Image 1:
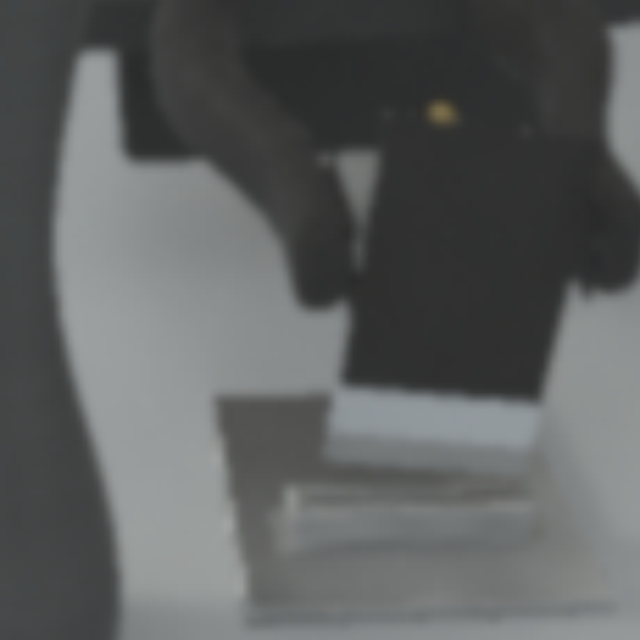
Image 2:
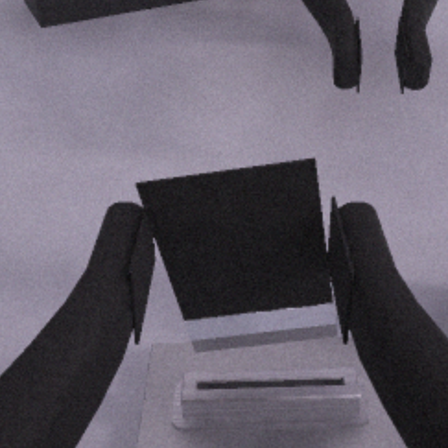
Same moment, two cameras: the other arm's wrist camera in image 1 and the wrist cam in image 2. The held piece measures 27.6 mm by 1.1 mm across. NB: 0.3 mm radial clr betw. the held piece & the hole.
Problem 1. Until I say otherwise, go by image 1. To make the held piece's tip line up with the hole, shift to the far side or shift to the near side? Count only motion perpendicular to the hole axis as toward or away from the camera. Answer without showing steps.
far side

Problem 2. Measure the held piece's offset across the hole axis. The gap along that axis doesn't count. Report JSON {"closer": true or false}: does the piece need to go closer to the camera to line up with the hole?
{"closer": false}

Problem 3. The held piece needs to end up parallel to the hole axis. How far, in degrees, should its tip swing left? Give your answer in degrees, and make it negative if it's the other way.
-4

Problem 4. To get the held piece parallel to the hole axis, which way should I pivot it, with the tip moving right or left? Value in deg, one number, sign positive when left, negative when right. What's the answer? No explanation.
-4

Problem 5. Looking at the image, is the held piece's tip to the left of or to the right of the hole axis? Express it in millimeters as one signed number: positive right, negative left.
1.5

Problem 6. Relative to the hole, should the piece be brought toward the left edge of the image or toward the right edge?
It should be brought toward the left edge.

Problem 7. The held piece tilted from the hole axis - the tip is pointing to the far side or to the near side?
near side

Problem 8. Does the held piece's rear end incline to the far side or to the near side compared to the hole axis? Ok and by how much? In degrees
far side, 11°
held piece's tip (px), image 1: [425, 466]
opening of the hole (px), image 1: [411, 494]
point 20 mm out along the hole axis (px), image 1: [427, 364]
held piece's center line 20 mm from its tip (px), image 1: [456, 321]
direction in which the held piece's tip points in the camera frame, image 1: [-0.13, 0.87, 0.47]
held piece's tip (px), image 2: [265, 342]
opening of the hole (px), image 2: [269, 383]
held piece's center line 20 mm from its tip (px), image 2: [249, 274]
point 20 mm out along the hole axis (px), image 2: [267, 304]
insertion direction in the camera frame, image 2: [0.04, 0.87, 0.50]
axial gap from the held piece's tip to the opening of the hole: 6.8 mm
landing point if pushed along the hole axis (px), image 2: [266, 367]
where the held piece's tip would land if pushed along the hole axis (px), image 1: [419, 509]
